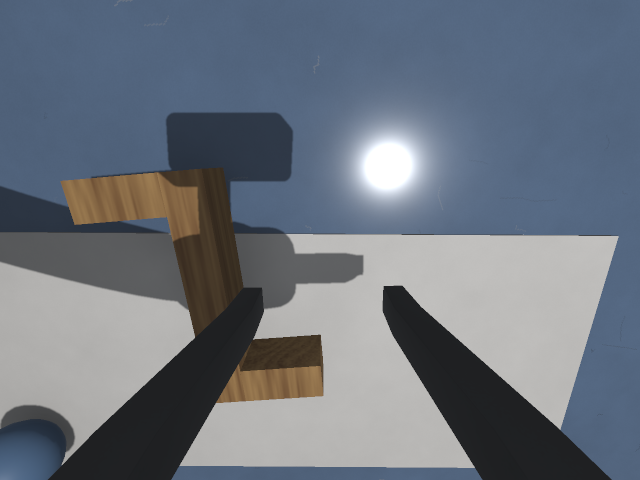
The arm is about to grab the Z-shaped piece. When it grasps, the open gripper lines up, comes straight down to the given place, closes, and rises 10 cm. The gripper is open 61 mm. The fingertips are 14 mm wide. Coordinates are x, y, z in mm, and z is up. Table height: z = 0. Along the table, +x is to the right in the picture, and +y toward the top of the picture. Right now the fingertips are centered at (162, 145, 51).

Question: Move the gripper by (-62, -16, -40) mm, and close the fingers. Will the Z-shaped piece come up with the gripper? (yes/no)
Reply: yes

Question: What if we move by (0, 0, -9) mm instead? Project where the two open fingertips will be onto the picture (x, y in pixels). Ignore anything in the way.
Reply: (266, 292) and (379, 290)

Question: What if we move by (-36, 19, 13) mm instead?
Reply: (173, 275) and (310, 273)

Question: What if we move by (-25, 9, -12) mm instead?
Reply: (220, 274) and (332, 273)

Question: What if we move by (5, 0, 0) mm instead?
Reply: (272, 300) and (392, 298)
